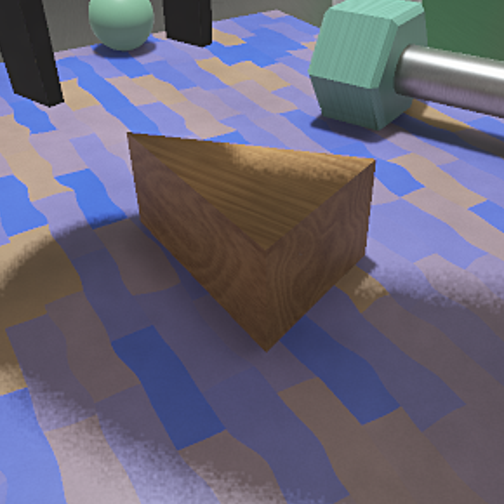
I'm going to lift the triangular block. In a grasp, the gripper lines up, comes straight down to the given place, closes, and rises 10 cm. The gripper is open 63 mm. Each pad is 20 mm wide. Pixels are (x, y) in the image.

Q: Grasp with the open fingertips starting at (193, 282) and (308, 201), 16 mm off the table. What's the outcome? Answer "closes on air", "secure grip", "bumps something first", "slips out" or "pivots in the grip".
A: secure grip
